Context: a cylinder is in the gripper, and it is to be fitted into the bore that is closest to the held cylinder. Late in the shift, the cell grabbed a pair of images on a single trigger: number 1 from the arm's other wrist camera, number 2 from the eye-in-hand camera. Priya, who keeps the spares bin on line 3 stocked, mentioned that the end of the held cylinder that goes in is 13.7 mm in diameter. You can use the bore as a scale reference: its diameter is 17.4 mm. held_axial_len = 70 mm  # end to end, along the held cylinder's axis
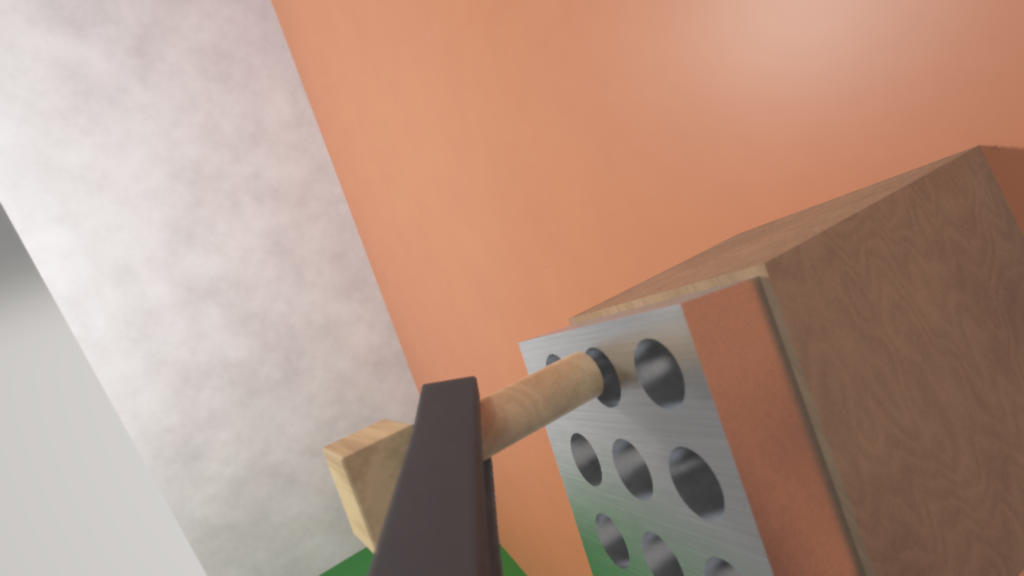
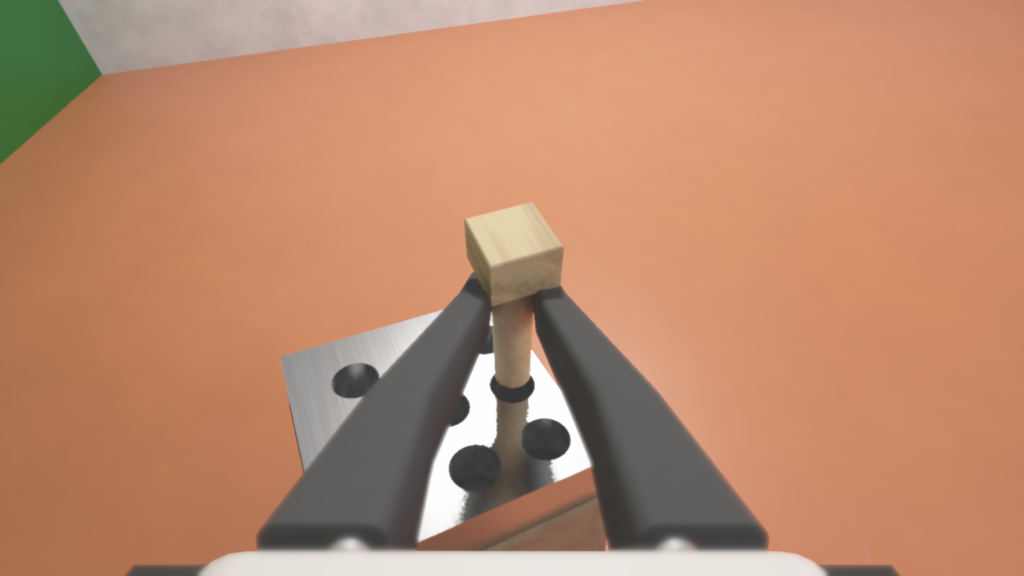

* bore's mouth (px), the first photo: (601, 377)
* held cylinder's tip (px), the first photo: (586, 374)
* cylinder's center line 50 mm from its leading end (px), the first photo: (429, 457)
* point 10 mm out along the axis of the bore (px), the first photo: (570, 389)
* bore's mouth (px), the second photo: (512, 384)
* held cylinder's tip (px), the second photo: (512, 372)
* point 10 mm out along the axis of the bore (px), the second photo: (513, 366)
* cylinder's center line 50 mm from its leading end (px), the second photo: (512, 280)
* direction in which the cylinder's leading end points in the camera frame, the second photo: [0.00, 0.69, 0.73]
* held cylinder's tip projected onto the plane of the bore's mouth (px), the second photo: (512, 376)
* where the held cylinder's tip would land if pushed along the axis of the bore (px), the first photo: (592, 371)

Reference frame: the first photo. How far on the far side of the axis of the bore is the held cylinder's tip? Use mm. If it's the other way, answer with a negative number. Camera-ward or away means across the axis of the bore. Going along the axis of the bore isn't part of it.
3.4

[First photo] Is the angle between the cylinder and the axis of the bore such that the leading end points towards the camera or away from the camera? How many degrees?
away, 6°

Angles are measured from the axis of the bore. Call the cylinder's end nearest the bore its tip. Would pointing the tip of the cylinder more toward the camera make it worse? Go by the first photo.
No

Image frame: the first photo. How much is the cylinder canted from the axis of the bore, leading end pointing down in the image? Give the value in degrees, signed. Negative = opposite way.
-6

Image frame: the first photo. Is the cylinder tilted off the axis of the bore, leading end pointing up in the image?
yes
